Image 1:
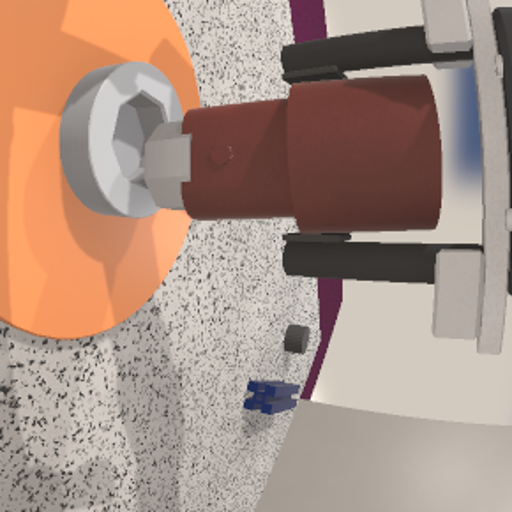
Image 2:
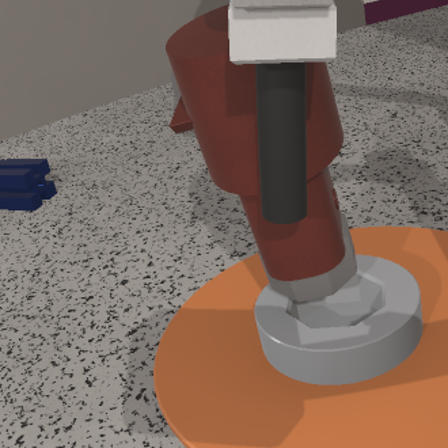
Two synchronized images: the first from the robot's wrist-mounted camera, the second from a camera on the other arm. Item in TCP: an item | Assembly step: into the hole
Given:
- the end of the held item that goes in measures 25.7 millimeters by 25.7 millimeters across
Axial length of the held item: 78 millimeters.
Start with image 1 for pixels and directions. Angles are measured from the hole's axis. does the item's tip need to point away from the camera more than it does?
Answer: yes
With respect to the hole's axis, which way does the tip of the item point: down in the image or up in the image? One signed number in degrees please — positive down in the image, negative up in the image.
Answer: 5.2
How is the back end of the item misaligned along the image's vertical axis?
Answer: Tilted up
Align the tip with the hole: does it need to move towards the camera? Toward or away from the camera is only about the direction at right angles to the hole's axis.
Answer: Yes
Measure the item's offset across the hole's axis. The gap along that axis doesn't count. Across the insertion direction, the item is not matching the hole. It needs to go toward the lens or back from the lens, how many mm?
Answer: Toward the lens, 4.0 mm.
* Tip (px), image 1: [164, 168]
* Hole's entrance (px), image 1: [144, 139]
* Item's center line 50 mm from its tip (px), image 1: [327, 156]
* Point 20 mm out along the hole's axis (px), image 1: [200, 138]
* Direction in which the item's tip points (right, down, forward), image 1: [-0.96, 0.04, 0.28]
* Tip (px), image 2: [314, 271]
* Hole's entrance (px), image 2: [336, 297]
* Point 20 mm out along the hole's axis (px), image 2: [327, 237]
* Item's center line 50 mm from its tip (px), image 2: [268, 124]
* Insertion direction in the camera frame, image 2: [0.09, 0.90, 0.43]
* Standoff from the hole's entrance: 4.7 mm
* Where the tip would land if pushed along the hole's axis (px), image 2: [317, 284]
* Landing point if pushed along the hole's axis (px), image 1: [152, 167]
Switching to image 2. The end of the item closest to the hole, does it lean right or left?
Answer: It leans right.
